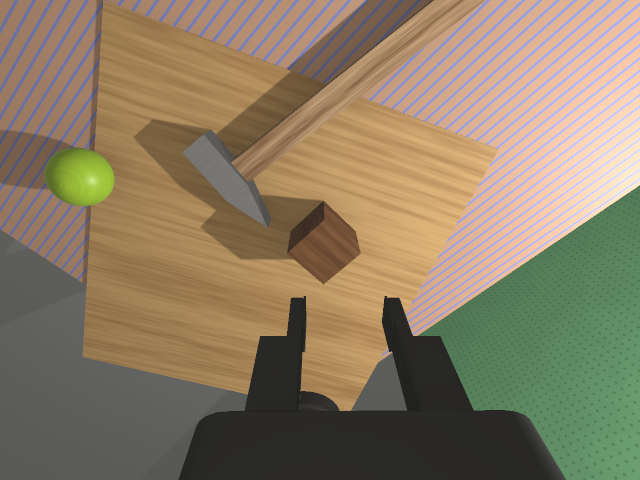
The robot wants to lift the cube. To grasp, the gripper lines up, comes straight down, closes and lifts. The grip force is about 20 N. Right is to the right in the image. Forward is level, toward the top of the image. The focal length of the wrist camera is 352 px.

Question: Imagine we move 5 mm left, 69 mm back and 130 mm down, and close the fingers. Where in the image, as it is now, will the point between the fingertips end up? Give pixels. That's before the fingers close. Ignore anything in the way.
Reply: (327, 281)

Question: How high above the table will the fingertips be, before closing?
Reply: 14 mm

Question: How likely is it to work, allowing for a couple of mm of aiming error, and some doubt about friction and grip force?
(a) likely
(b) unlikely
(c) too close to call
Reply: b

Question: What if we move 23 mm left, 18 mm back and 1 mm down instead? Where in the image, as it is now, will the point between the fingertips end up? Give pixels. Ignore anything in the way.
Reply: (300, 335)

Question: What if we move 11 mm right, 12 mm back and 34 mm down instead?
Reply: (357, 290)
